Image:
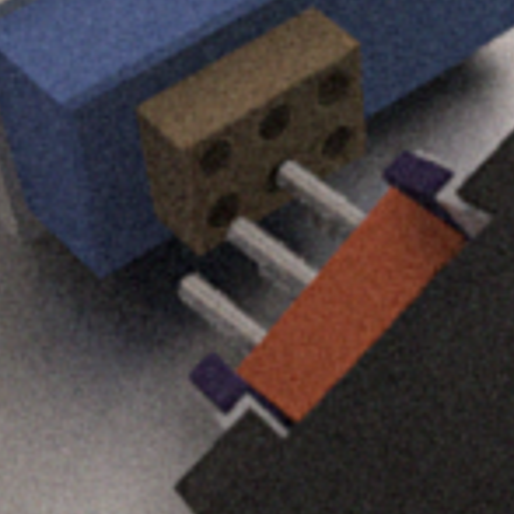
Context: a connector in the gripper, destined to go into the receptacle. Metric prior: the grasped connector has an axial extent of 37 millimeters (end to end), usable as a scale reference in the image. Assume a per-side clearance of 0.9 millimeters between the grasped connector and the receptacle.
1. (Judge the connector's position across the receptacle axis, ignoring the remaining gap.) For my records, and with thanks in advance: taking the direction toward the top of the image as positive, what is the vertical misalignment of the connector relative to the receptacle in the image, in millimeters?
-14.6 mm
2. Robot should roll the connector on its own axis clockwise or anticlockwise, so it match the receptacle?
clockwise
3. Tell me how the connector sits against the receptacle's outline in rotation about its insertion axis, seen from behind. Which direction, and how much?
Counterclockwise, 22.9 degrees
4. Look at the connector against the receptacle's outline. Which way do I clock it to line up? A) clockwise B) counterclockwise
A
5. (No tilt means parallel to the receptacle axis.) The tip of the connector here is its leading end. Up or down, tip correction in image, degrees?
Up 4.1°
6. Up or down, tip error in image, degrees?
Down 4.1°
